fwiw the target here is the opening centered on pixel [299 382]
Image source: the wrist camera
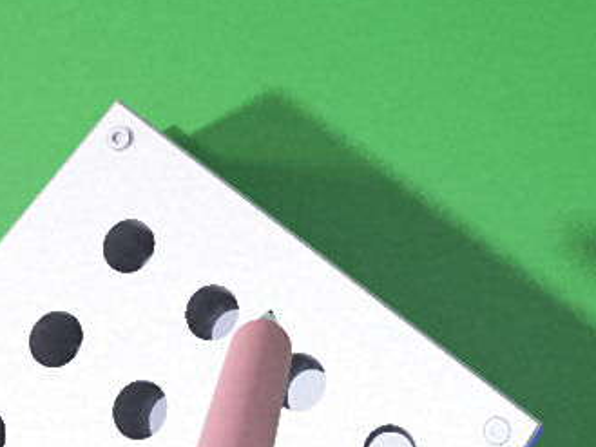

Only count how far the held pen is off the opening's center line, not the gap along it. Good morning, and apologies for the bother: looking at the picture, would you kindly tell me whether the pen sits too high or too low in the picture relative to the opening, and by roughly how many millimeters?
Too high, by 6.3 mm

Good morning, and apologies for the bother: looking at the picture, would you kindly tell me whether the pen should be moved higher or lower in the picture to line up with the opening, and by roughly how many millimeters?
Lower, by 6.3 mm

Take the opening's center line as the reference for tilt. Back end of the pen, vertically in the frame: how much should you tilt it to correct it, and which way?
26.7°, up

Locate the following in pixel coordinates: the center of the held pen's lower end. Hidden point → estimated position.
(270, 312)

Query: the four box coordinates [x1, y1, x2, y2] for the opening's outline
[271, 352, 326, 412]

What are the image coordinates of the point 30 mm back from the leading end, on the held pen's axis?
(245, 408)

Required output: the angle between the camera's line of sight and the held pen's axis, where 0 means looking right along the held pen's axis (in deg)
21.0°

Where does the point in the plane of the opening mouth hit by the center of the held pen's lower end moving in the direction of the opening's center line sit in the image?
(290, 340)

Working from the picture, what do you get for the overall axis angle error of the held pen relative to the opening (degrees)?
26.7°
